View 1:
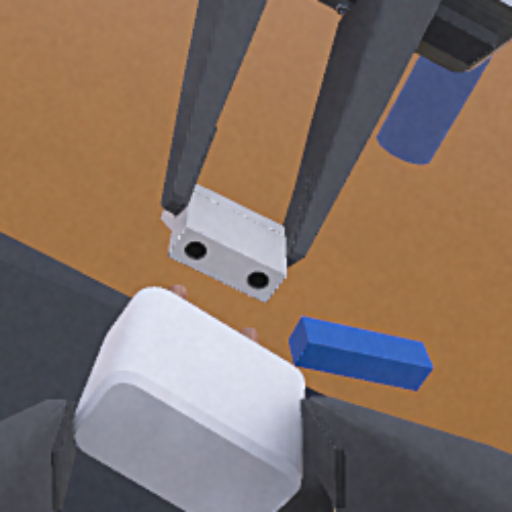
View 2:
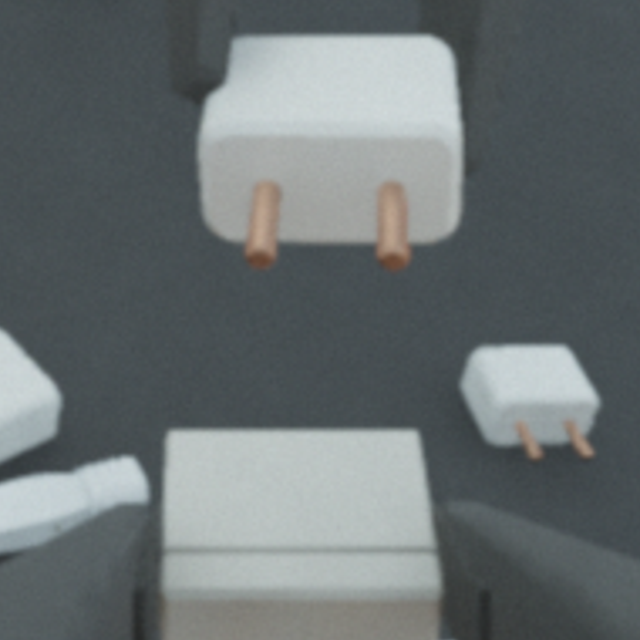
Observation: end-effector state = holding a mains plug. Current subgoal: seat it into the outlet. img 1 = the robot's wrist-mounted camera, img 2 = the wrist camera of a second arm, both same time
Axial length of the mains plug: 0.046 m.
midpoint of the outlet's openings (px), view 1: (226, 265)
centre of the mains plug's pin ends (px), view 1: (213, 312)
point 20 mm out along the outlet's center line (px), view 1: (223, 313)
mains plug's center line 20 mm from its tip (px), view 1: (201, 369)
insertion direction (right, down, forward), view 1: [0.14, -0.50, 0.86]
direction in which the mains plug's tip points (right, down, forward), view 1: [0.21, -0.44, 0.87]
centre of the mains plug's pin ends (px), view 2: (326, 260)
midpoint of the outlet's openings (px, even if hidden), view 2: (291, 461)
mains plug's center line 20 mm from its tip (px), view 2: (329, 178)
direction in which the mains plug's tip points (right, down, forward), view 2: [-0.09, 0.56, -0.82]
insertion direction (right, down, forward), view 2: [0.00, 0.55, -0.84]
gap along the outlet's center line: 31.2 mm
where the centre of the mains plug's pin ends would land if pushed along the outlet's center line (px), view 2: (342, 420)
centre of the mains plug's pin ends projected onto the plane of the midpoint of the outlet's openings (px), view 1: (220, 236)
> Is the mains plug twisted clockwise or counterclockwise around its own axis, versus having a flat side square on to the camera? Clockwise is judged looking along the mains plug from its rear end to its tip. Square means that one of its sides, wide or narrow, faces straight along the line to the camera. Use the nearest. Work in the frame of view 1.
clockwise
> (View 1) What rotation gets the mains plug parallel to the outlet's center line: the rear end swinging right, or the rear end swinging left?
right
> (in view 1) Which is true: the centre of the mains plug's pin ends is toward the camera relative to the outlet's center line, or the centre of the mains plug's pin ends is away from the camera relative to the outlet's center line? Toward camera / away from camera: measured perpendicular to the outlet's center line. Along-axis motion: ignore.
toward
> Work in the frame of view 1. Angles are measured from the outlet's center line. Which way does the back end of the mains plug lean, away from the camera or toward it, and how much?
Toward the camera, 3 degrees.
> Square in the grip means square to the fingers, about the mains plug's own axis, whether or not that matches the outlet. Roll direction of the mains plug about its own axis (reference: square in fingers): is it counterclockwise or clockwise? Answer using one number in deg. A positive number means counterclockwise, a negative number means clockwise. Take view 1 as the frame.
-30
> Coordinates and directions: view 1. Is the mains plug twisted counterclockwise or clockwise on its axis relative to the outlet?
clockwise
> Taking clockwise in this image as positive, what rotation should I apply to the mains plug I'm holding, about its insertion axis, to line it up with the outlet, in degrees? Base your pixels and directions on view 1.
-3°
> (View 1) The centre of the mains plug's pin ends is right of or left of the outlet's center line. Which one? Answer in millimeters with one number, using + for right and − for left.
-2.4
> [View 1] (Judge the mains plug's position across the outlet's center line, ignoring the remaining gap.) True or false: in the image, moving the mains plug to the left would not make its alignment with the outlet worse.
False
